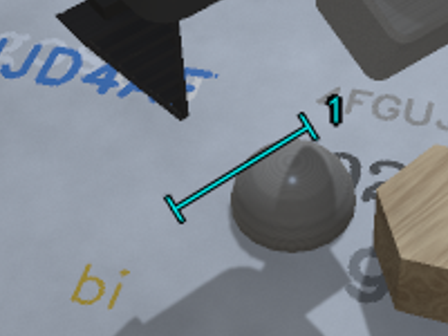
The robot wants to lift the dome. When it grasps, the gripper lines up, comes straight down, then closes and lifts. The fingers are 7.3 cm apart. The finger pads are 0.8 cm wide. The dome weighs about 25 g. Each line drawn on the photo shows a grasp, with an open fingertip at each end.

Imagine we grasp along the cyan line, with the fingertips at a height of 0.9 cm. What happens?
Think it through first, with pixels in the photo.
Open fingertips: (174, 209) and (308, 126)
Way in: clear.
The fingers overlap it by 1.0 cm from their tips.
They only catch its edge, so the first finger pushes it aside.
Answer: A finger catches its edge, and pushes it aside.
